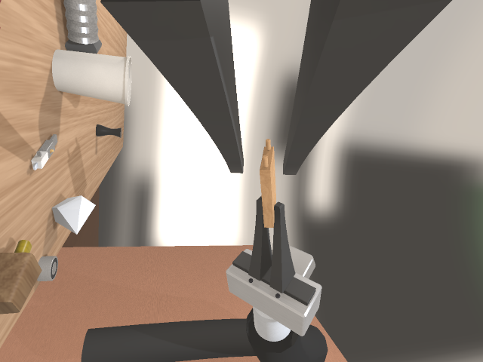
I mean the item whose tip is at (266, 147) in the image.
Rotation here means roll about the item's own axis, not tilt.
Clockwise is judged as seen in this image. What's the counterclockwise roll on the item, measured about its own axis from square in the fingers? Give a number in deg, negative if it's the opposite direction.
26

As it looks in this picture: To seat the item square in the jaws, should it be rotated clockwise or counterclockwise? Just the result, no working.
clockwise
